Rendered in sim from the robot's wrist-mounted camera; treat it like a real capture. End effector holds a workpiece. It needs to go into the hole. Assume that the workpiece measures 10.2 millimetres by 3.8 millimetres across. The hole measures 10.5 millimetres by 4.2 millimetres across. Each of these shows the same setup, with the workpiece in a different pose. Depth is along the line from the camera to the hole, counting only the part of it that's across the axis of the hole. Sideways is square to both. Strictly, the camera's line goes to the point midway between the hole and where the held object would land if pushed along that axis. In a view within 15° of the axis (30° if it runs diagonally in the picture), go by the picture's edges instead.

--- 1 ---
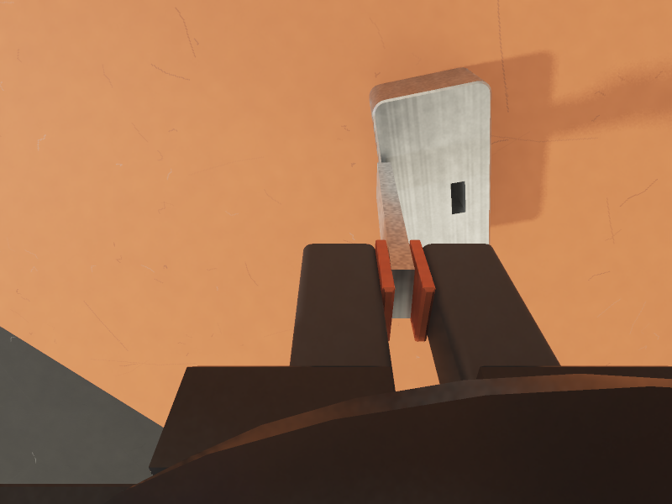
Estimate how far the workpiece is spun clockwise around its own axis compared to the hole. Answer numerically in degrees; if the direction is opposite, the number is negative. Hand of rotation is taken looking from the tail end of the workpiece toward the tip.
+10
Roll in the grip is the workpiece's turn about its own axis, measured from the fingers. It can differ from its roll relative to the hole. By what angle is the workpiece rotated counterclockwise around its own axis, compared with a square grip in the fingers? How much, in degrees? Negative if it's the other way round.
+1
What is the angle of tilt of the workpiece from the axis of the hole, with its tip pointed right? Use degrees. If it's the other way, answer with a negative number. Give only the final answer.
0
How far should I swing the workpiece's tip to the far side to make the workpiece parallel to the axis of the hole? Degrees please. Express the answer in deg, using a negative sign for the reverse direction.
-4
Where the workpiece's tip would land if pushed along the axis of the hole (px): (382, 176)

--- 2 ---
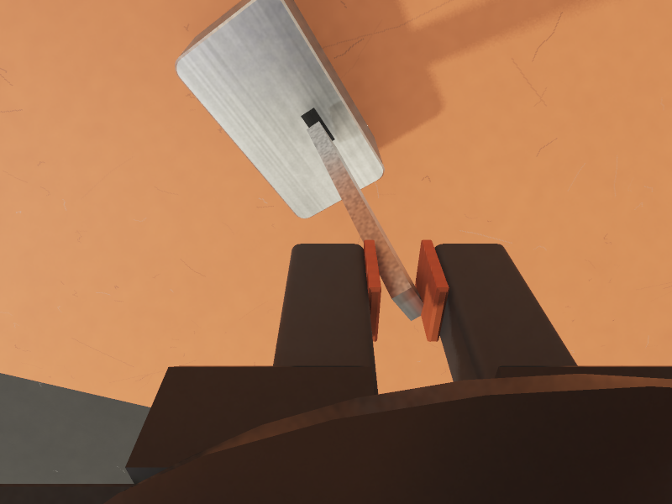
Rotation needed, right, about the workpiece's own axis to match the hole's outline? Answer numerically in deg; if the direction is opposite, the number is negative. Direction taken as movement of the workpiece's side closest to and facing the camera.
-2
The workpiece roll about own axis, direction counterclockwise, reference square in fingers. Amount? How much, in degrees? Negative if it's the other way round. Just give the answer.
+29
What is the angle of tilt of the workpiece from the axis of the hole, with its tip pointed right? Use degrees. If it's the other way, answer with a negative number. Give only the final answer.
-13
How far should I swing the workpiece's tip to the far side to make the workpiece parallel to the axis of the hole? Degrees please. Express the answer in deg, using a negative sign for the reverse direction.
+7
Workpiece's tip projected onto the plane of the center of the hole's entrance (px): (321, 132)

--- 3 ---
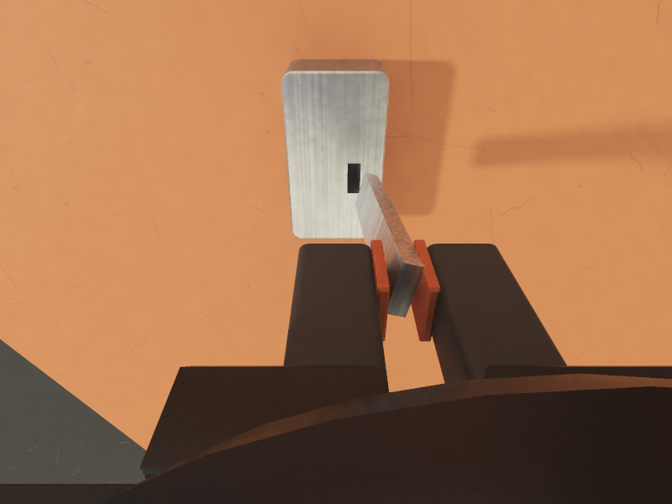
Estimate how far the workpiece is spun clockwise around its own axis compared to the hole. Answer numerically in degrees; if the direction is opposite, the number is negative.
+15
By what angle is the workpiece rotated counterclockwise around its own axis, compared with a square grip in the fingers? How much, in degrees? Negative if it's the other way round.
-15
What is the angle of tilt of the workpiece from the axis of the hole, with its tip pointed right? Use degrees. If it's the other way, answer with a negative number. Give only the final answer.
-4
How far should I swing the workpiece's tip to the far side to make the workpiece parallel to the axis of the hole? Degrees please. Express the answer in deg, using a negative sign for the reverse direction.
-8
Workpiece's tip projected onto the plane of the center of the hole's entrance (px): (363, 169)

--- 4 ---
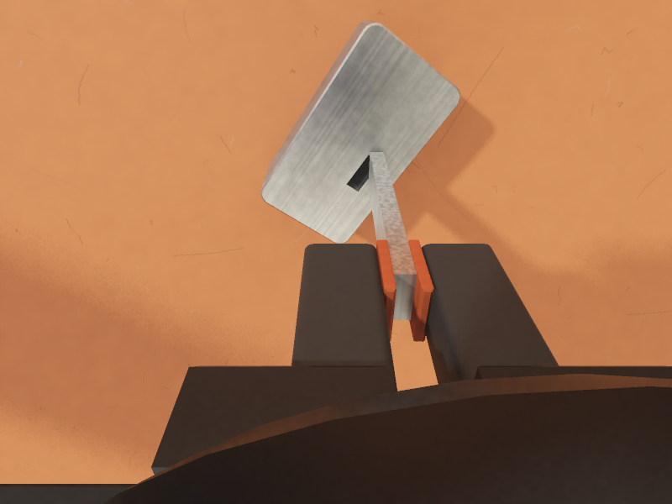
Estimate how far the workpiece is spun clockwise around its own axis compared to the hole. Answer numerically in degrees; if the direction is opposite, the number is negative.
-35
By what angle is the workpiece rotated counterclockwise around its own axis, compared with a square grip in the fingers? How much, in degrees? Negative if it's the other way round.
0
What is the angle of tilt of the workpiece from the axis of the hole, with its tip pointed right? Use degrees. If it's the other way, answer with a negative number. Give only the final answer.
+3
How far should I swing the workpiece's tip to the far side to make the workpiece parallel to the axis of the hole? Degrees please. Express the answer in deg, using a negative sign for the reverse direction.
+2
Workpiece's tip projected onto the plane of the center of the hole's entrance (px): (375, 168)

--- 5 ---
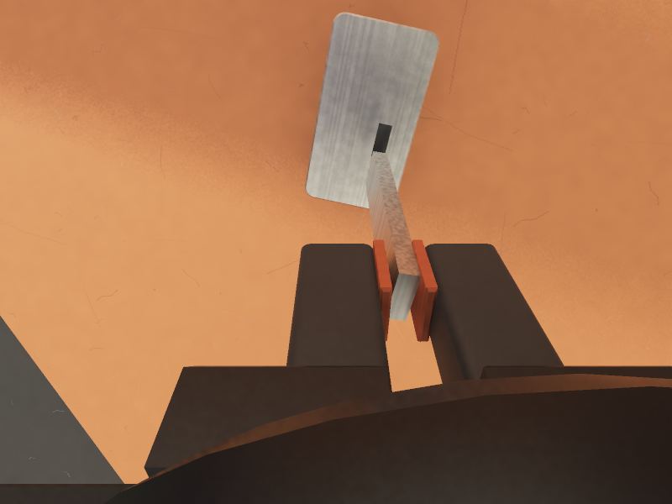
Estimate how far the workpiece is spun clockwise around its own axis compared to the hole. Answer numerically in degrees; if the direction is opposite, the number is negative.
-2
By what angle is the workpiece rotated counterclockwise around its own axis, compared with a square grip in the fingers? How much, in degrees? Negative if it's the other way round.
-9
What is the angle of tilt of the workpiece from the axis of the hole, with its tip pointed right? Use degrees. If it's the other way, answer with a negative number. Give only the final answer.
-4
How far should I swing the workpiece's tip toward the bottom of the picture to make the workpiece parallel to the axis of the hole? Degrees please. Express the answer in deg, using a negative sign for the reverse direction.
+7
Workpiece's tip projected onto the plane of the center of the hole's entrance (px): (374, 153)

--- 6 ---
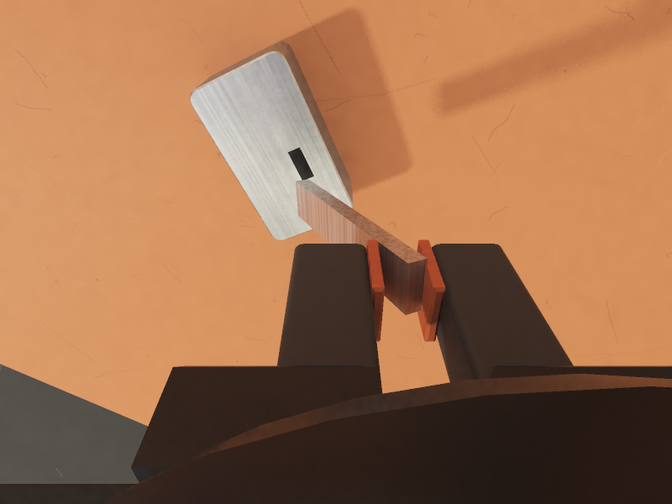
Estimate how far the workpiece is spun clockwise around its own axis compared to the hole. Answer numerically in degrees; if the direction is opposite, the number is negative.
+23
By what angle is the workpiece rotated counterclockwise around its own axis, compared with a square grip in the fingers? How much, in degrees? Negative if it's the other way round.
+2
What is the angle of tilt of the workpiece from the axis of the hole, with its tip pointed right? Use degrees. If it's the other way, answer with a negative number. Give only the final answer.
-22
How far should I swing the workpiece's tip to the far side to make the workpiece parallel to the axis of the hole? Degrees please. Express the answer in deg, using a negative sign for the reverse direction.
-14
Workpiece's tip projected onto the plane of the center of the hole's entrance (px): (307, 171)
